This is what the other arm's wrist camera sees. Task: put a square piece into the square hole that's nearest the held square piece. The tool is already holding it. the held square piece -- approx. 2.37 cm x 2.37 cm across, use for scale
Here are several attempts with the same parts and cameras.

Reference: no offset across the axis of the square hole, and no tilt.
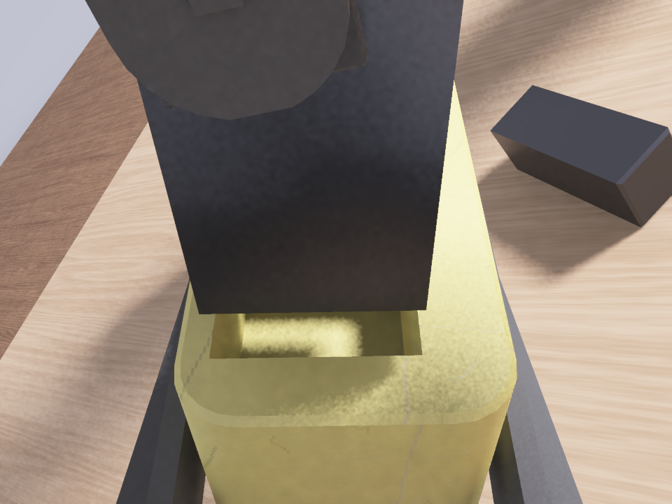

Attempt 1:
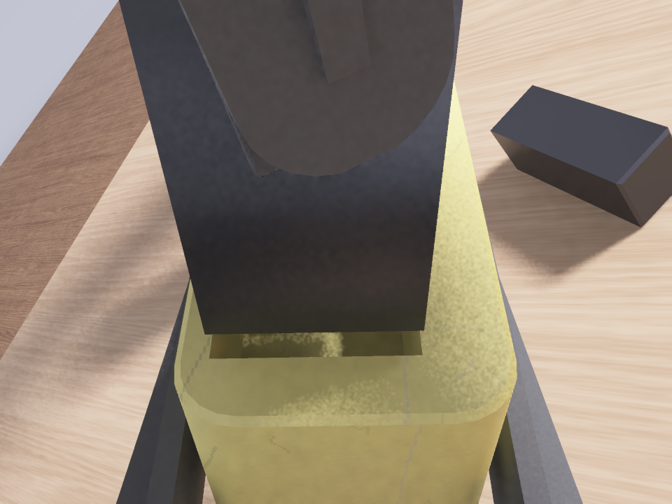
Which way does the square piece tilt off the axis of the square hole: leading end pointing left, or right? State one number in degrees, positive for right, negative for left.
0

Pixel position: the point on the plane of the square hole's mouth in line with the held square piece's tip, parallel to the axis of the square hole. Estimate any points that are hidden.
(317, 276)

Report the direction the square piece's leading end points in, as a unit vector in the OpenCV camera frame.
[0.02, 0.69, 0.72]

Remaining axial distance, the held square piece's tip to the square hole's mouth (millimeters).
3 mm

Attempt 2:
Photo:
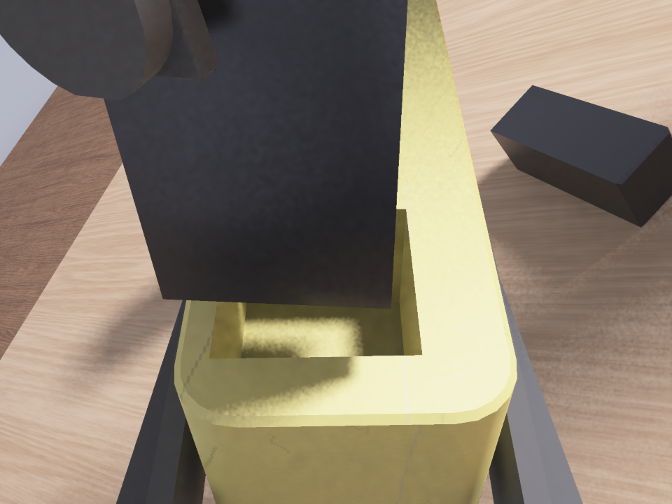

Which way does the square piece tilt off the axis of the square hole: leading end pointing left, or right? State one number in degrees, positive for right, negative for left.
0

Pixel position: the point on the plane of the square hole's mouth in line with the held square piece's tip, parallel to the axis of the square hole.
(294, 276)

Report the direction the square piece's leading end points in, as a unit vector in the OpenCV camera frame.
[0.02, 0.71, 0.70]

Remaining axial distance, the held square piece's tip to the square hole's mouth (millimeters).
8 mm

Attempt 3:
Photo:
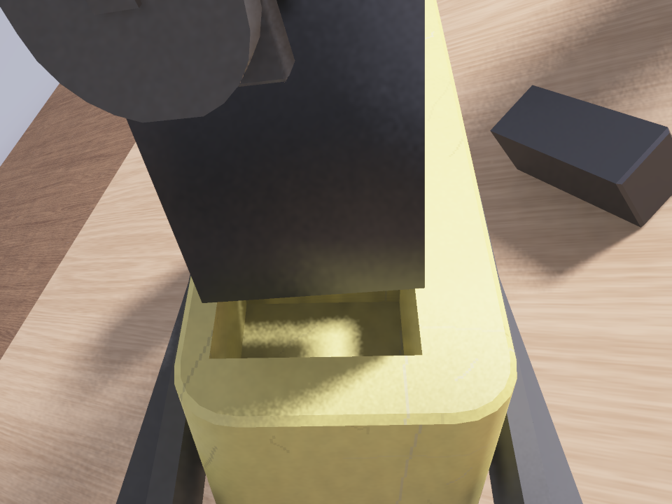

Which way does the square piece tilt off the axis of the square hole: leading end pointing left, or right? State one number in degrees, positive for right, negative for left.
5

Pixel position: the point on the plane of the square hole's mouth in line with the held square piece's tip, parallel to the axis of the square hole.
(317, 265)

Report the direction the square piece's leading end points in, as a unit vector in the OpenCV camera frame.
[0.10, 0.65, 0.75]

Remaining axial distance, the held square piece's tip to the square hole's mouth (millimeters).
8 mm

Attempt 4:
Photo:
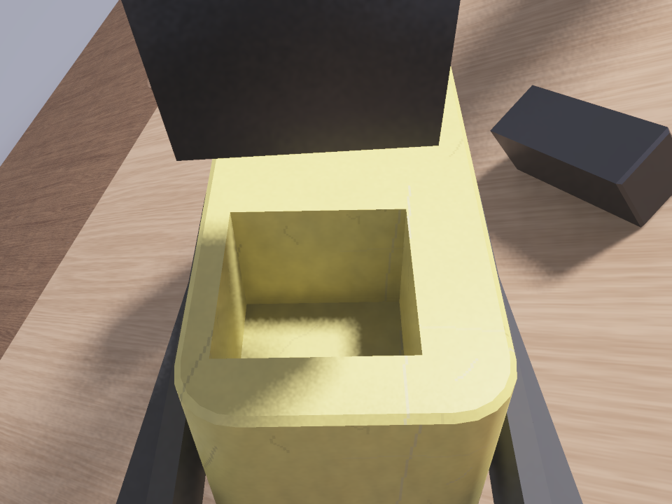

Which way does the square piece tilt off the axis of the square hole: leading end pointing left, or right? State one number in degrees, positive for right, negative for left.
1

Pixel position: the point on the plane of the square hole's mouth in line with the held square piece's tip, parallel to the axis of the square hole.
(315, 251)

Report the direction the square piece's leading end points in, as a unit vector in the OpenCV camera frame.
[0.03, 0.53, 0.85]

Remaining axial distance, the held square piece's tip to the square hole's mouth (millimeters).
27 mm

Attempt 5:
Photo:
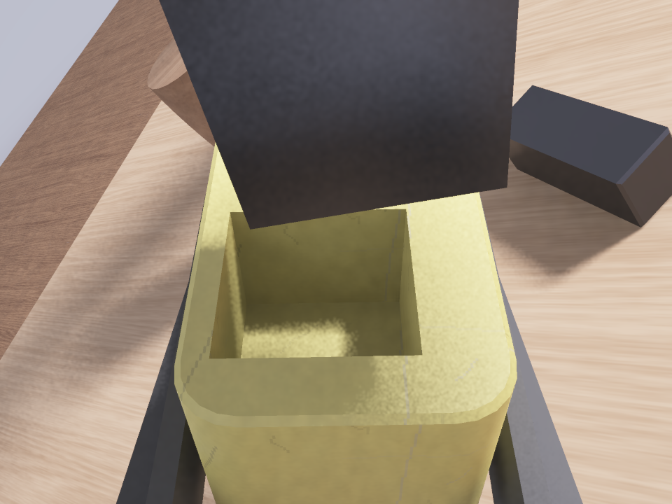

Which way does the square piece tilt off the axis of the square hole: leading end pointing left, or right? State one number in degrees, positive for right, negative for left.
8

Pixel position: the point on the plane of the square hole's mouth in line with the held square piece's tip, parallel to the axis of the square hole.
(362, 268)

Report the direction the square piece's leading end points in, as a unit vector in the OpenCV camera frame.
[0.15, 0.60, 0.78]

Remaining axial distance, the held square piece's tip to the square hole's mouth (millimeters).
21 mm

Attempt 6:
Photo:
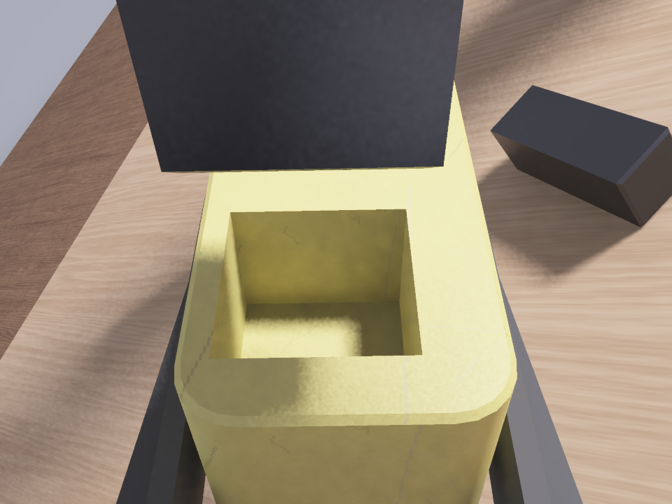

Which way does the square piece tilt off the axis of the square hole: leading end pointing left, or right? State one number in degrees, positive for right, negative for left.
0

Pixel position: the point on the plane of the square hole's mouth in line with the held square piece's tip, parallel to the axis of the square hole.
(316, 276)

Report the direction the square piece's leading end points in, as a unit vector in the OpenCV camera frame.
[0.02, 0.69, 0.73]

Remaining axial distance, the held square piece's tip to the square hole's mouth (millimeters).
26 mm

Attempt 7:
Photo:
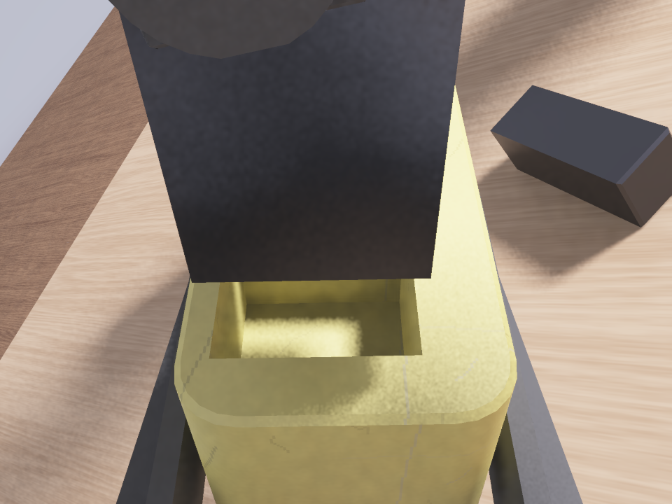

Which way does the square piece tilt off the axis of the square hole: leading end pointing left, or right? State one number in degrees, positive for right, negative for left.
0

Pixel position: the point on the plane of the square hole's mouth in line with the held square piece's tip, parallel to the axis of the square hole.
(317, 276)

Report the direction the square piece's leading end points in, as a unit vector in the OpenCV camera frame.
[0.02, 0.68, 0.73]

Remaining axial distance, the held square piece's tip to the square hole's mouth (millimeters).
12 mm
